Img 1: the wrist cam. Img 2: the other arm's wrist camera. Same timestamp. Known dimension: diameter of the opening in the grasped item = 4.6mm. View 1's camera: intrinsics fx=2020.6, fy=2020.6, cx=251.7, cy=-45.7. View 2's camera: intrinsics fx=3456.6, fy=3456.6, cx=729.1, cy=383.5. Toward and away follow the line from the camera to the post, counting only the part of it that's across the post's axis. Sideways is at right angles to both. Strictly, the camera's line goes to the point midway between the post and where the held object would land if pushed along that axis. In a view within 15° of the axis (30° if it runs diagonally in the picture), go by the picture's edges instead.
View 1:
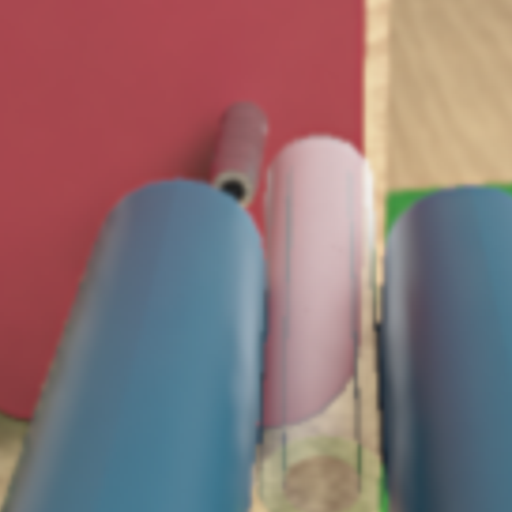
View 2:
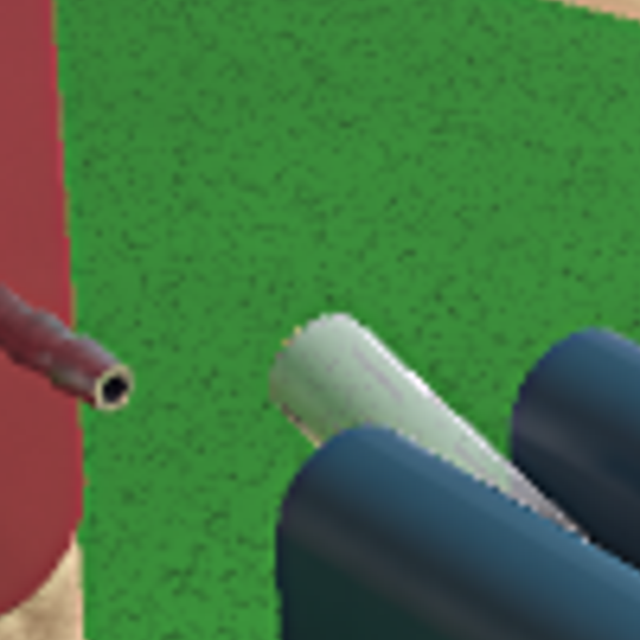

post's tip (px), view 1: (232, 191)
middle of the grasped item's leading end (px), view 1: (319, 179)
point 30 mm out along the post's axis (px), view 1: (210, 332)
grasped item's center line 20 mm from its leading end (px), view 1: (321, 356)
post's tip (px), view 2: (114, 388)
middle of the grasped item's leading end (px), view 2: (310, 358)
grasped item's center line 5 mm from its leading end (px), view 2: (358, 403)
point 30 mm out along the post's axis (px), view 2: (403, 565)
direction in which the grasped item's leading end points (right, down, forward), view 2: [-0.68, -0.59, 0.43]
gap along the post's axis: 13 mm
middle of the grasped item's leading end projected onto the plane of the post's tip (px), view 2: (193, 291)
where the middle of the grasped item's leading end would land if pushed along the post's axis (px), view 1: (320, 131)

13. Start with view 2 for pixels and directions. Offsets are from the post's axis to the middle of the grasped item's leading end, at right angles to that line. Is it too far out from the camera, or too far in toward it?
Too far out from the camera, 2 mm.

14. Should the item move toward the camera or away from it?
toward

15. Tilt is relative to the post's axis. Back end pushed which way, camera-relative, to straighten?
Toward the camera.

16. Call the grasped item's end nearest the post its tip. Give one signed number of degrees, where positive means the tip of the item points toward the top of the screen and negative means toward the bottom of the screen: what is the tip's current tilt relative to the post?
11.5

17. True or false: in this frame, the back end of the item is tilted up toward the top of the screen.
False

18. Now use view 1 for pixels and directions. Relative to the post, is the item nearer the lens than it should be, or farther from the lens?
Nearer

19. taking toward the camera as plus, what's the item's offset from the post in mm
+6 mm

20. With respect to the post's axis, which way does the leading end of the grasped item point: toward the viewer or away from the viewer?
toward

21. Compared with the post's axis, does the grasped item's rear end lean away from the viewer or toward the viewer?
away
